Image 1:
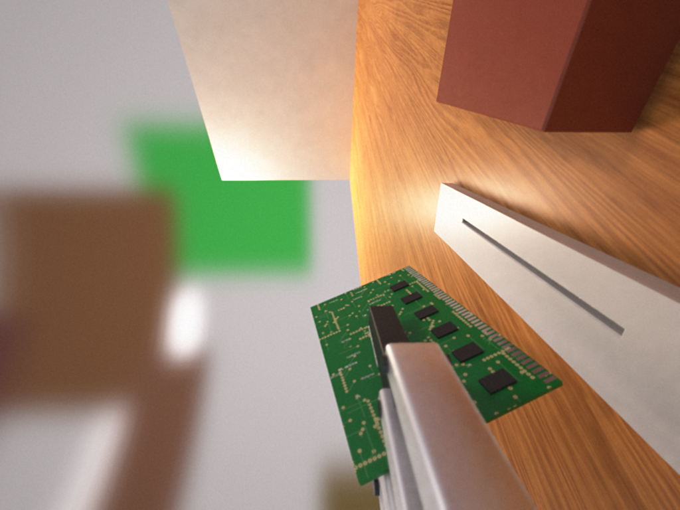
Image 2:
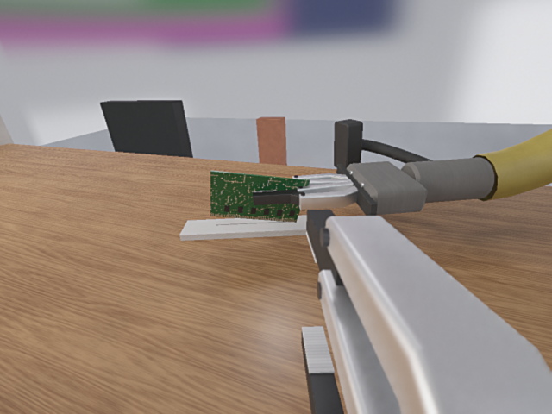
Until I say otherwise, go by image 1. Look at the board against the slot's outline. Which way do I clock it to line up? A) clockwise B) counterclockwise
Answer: A

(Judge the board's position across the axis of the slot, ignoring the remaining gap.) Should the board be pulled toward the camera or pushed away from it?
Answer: pulled

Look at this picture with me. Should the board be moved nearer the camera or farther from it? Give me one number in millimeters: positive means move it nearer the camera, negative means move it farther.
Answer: +10.2 mm

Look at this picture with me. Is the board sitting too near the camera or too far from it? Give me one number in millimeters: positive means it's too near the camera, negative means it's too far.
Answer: -10.2 mm

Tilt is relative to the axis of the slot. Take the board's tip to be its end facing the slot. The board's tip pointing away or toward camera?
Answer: away

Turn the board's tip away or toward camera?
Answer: toward

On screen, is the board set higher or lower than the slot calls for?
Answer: lower

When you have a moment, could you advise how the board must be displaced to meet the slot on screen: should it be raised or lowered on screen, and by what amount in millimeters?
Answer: Raised, 20.0 mm

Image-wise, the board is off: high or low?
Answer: Low

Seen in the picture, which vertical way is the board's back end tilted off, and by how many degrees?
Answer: Down, 22°
